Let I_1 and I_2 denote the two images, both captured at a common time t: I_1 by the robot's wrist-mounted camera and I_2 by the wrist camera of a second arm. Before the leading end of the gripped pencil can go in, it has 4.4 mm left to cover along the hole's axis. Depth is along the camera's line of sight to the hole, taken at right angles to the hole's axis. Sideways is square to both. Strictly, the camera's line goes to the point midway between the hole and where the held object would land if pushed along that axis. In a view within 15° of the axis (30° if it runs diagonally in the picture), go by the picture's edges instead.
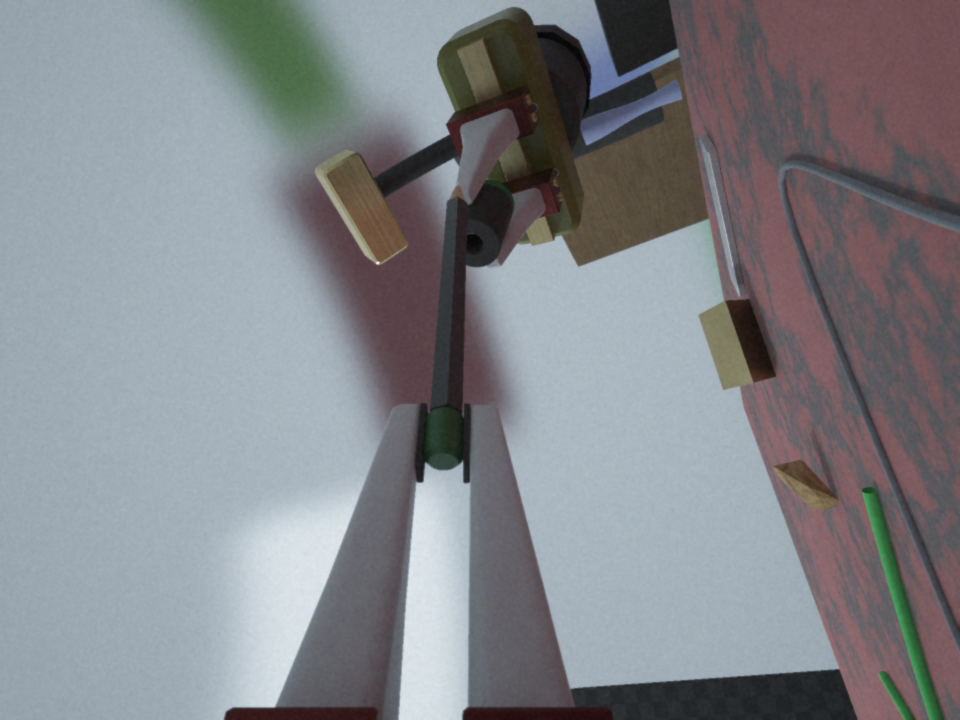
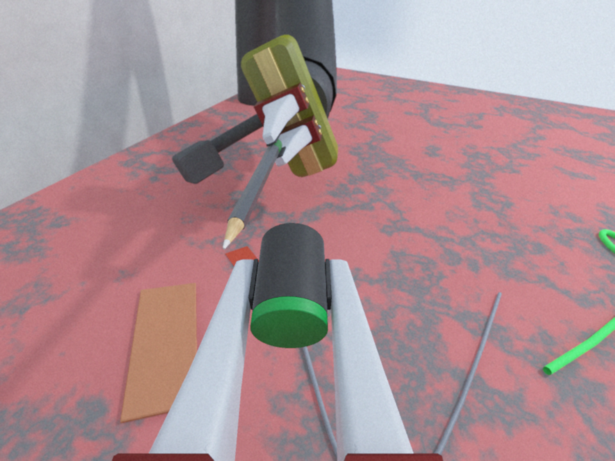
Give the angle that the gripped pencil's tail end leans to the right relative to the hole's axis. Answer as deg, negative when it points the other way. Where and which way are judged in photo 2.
+8

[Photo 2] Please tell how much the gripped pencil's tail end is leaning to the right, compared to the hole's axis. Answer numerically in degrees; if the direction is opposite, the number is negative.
+8

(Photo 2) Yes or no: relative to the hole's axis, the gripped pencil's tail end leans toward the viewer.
no

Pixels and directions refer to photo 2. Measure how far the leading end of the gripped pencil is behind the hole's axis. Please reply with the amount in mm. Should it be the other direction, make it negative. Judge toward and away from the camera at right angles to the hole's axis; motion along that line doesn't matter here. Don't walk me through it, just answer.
+11.9

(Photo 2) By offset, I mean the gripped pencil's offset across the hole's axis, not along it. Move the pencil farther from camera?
No
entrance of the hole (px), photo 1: (472, 244)
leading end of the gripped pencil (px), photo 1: (458, 183)
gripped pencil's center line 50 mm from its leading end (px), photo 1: (453, 264)
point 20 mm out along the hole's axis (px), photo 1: (460, 272)
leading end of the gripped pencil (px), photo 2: (223, 248)
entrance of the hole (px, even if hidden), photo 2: (292, 244)
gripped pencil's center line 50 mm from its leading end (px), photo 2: (253, 189)
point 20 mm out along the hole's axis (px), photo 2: (294, 207)
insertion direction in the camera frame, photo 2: [0.00, 0.71, -0.71]
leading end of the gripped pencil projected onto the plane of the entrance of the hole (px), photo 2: (221, 257)
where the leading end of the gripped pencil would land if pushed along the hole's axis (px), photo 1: (461, 177)
